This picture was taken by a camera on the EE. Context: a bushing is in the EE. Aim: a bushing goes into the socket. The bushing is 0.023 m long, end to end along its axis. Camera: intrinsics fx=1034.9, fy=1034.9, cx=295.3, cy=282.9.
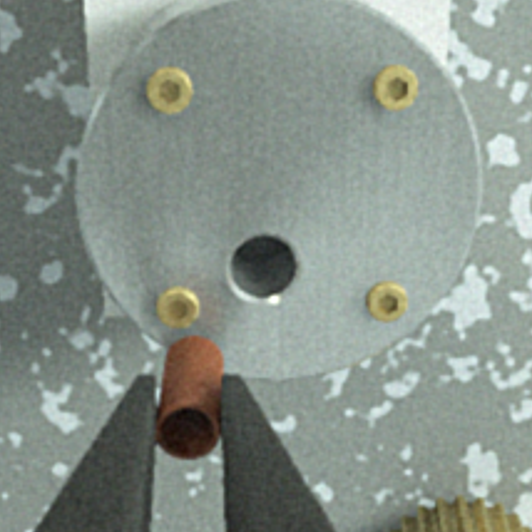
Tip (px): (194, 362)
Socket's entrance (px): (263, 268)
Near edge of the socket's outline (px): (261, 237)
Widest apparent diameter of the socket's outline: 67 px
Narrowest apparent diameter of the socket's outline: 62 px
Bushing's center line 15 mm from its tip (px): (190, 405)
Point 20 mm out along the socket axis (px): (271, 316)
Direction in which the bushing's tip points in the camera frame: [-0.05, -0.35, 0.94]
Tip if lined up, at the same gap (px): (264, 275)

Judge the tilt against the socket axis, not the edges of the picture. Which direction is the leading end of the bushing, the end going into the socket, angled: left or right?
right

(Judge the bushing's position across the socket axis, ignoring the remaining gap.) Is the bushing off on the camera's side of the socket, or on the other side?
the other side

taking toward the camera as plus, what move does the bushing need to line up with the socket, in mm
+14 mm
